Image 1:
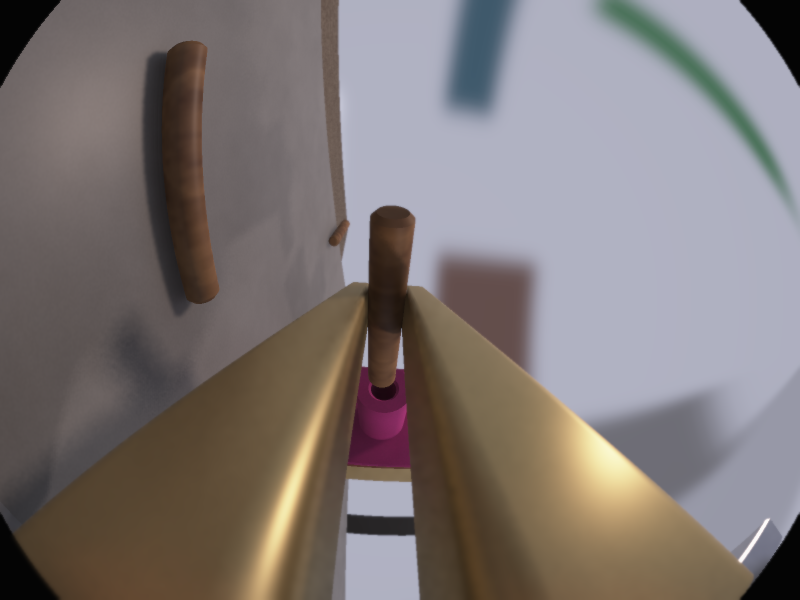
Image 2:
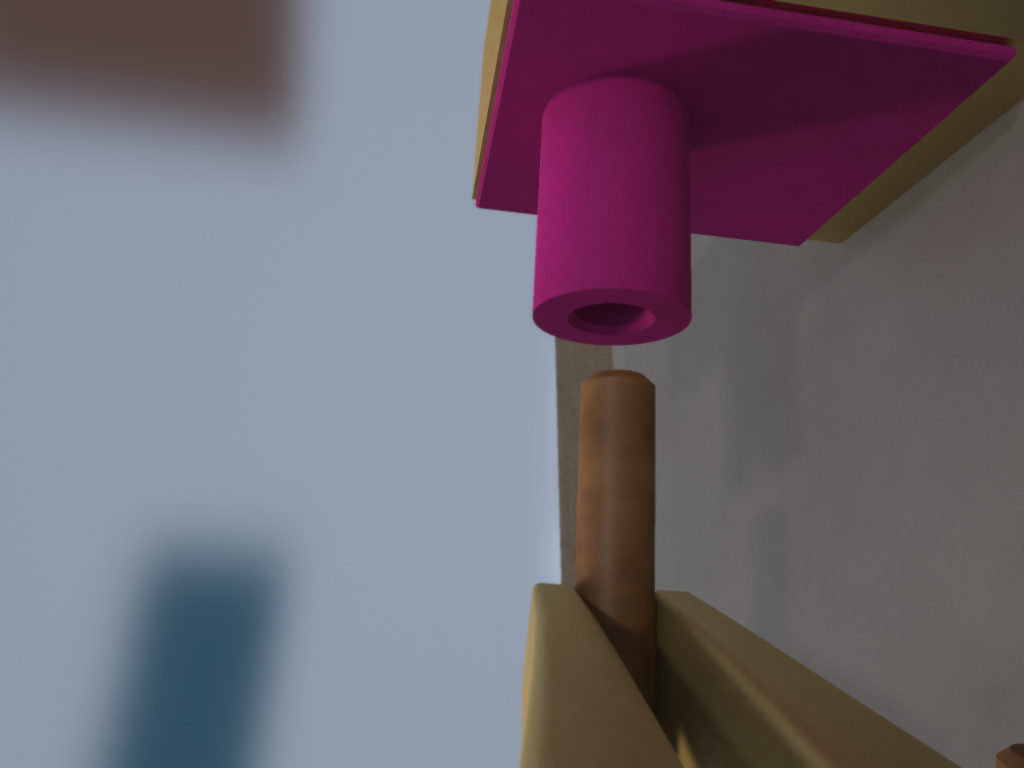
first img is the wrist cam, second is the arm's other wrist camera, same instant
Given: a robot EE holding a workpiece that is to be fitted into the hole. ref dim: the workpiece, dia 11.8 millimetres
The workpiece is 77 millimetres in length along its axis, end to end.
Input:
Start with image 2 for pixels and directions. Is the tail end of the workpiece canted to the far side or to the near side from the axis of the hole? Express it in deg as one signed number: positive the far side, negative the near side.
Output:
0
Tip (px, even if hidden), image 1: (381, 377)
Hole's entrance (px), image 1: (383, 388)
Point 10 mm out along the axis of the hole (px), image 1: (384, 377)
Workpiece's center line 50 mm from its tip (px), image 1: (387, 291)
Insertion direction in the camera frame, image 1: [-0.08, 0.74, 0.67]
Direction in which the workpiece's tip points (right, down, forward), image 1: [-0.08, 0.74, 0.67]
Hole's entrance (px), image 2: (610, 319)
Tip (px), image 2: (618, 377)
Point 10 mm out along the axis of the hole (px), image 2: (609, 377)
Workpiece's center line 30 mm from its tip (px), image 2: (615, 568)
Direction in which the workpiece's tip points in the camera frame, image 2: [0.05, -0.96, 0.28]
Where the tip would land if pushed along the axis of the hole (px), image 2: (619, 319)
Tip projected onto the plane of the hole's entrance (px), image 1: (381, 388)
